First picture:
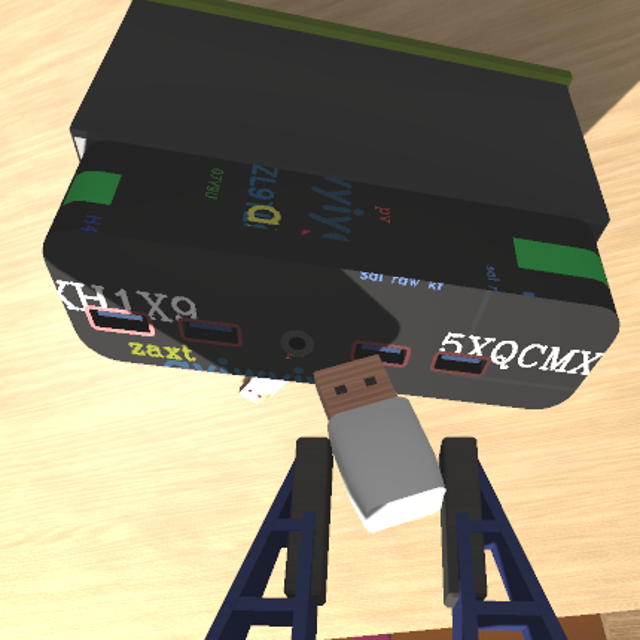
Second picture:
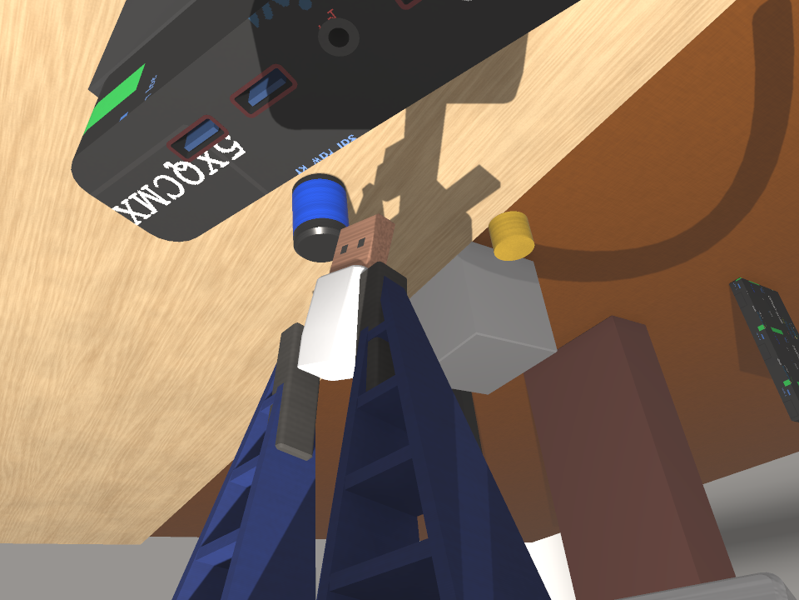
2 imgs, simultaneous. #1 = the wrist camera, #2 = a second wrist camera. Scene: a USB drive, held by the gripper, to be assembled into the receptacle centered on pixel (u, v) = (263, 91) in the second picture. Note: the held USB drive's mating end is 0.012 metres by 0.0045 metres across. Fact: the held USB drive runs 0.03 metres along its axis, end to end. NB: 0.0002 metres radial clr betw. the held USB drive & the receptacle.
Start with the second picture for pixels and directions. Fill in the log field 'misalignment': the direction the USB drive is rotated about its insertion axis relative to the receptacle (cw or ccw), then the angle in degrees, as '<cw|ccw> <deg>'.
ccw 11
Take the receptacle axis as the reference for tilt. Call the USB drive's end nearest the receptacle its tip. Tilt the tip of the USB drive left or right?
Left
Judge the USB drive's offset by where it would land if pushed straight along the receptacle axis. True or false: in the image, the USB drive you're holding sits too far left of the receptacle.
False
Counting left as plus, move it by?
22 mm
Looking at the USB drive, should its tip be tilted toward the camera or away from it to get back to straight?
away
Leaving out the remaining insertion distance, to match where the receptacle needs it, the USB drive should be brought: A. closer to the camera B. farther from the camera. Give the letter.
A
